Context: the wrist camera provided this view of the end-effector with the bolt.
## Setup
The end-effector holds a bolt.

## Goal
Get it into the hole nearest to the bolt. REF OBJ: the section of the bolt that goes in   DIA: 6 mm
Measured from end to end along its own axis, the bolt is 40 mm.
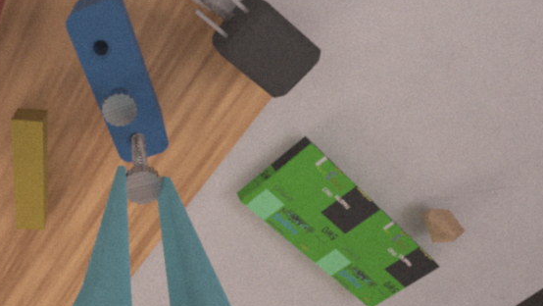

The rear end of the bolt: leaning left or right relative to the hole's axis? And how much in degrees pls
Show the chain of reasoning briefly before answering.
Leading end at [138, 139]
30 mm back along its center line: [141, 173]
If it were straight, that would be at [141, 173]
The difference has a component of 0.0 px right
At about 2.64 px/mm, that's 0.0 / 2.64 = 0.0 mm
Its rear end leans asin(0.0 / 30) = 0° that way
Answer: 0°
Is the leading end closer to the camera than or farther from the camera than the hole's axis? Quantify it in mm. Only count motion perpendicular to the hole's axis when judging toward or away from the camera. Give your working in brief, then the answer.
Leading end at [138, 139], hole at [136, 140]
Gap along the axis ≈ 6.8 mm
Pushed straight in, it lands at [137, 132]
Its miss has a component of 7.9 px closer to the camera
Scale that way ≈ 1.98 px/mm
Offset = 7.9 / 1.98 = 4.0 mm
Answer: Closer, 4.0 mm
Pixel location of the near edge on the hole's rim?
[135, 134]
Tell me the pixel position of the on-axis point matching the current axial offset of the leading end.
[136, 147]
